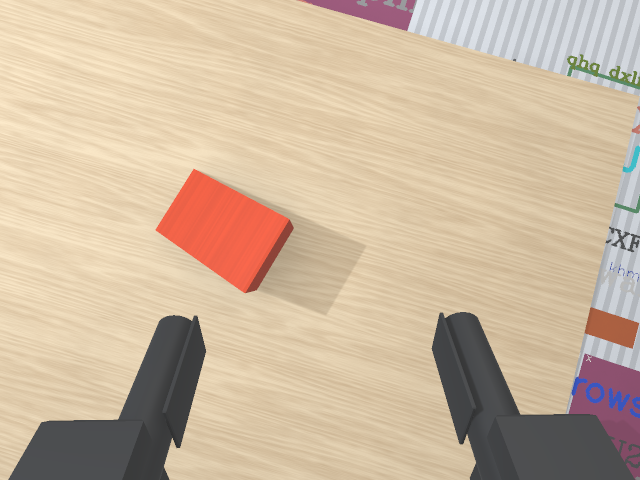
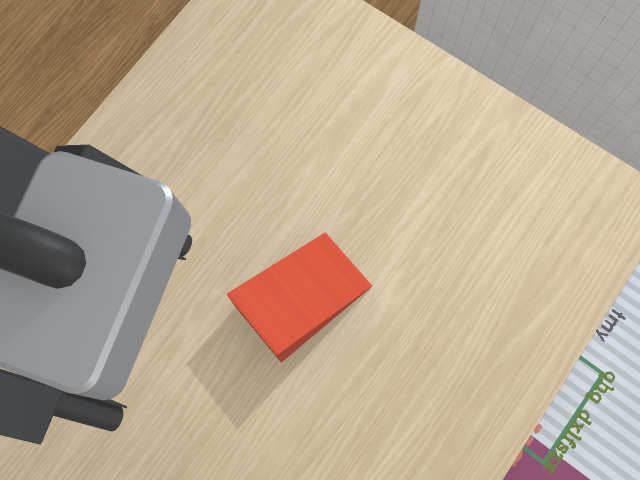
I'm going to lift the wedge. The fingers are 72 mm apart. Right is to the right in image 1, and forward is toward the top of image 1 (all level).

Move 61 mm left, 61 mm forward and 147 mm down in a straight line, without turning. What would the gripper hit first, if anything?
The wedge
